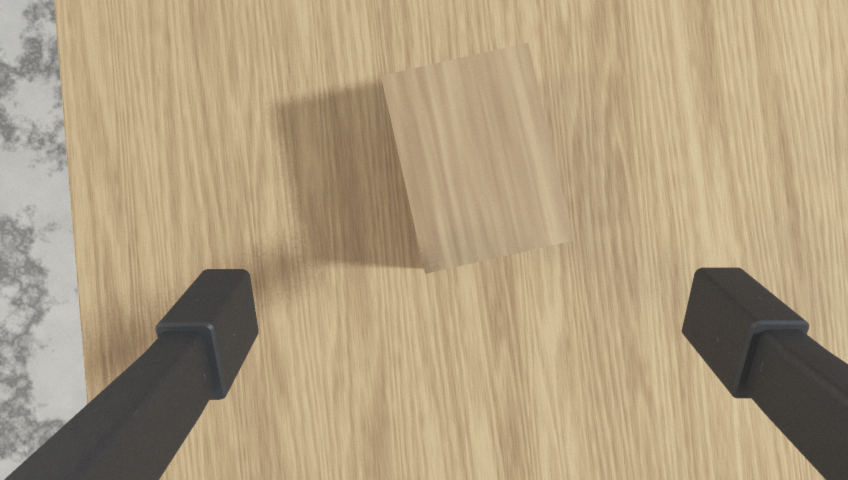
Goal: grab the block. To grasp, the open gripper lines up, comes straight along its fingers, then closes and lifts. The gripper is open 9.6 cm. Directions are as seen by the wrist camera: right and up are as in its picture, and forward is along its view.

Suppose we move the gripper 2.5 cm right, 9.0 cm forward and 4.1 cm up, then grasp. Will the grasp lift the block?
Yes.
